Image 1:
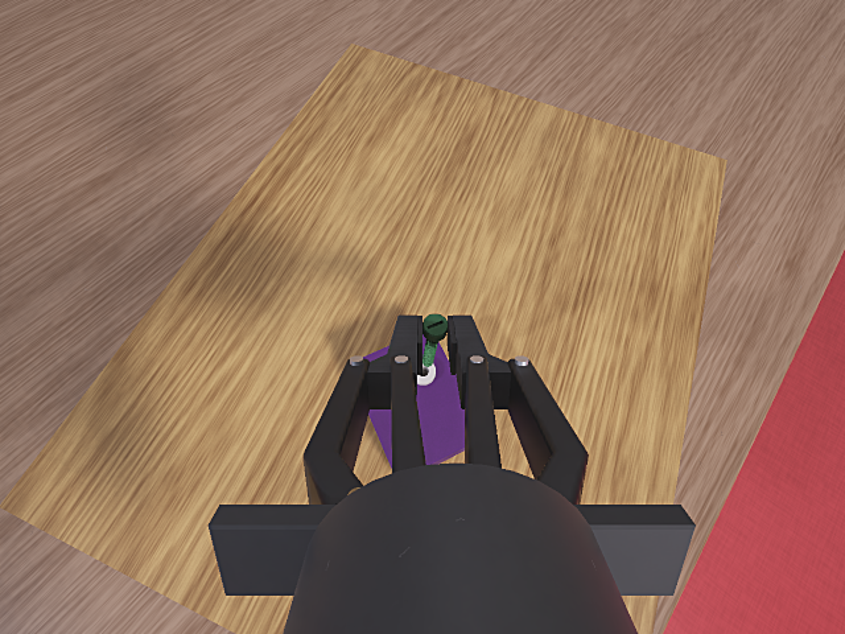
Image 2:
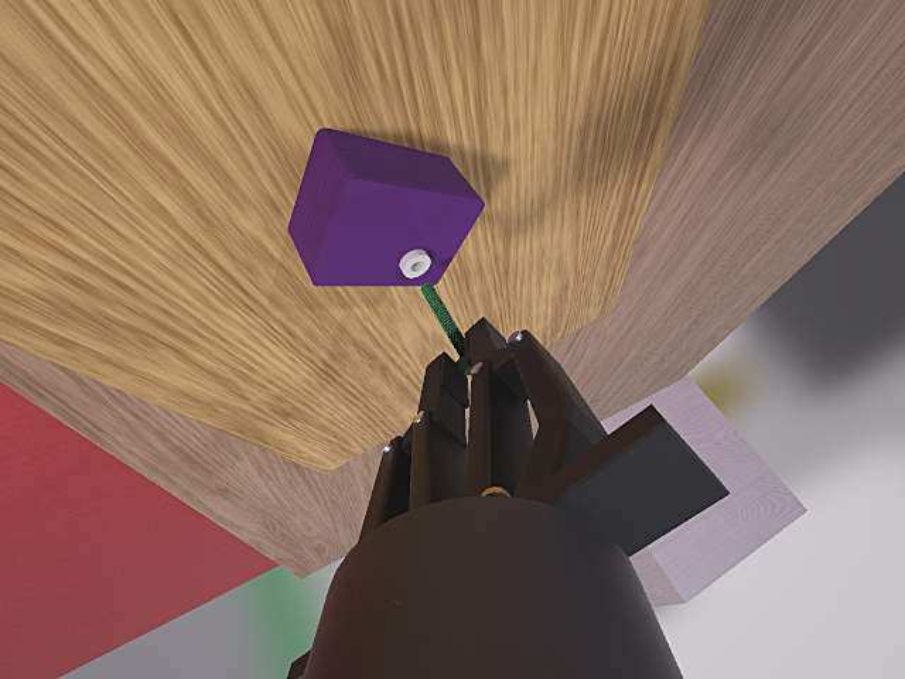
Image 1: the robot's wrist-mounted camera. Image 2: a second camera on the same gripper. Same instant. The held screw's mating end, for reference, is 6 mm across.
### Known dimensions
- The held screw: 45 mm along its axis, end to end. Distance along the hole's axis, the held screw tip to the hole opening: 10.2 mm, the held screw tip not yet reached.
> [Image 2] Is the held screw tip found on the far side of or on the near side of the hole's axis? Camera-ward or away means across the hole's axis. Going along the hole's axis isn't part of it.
far side

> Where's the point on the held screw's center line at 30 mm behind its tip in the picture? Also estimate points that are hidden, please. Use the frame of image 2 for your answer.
(457, 339)

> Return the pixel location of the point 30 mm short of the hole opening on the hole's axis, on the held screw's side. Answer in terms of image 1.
(425, 352)

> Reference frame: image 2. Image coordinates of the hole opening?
(417, 266)

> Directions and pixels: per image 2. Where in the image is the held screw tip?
(426, 286)

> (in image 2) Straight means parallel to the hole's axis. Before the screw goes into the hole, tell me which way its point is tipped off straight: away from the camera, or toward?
Toward

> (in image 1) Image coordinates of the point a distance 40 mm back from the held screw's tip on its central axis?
(434, 329)

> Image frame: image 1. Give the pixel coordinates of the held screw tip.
(427, 361)

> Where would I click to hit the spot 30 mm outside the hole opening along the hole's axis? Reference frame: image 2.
(447, 315)

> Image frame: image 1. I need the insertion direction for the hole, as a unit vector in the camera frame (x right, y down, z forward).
[-0.03, 0.41, 0.91]

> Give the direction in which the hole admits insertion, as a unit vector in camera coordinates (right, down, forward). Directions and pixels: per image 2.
[-0.47, -0.76, 0.45]

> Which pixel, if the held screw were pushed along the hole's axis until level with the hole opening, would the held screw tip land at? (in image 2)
(416, 271)

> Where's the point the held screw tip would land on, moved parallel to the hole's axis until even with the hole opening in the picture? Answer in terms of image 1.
(426, 367)

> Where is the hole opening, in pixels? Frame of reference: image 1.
(423, 370)

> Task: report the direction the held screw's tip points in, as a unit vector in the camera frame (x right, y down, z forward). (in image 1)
[-0.07, 0.45, 0.89]

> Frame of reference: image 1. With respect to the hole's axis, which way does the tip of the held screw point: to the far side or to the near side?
near side

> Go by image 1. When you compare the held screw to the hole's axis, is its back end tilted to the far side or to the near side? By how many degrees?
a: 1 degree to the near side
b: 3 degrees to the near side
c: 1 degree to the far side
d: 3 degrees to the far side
d
